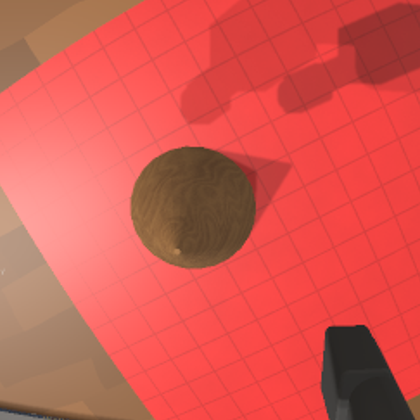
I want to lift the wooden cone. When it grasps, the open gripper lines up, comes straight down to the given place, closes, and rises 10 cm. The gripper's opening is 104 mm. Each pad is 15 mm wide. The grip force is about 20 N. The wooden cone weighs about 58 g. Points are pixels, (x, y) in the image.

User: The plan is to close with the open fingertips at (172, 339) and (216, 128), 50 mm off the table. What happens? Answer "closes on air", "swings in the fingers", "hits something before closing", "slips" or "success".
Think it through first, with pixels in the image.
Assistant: Way in: clear.
The fingers overlap it by 24 mm from their tips.
Width at the pads: 23 mm
Once gripped, the pads press on it about 25° from head-on.
Weight: about 58 g
Center of mass: (189, 218), 4 mm horizontally from the middle of where it's gripped
The pads can hold that.
Answer: success
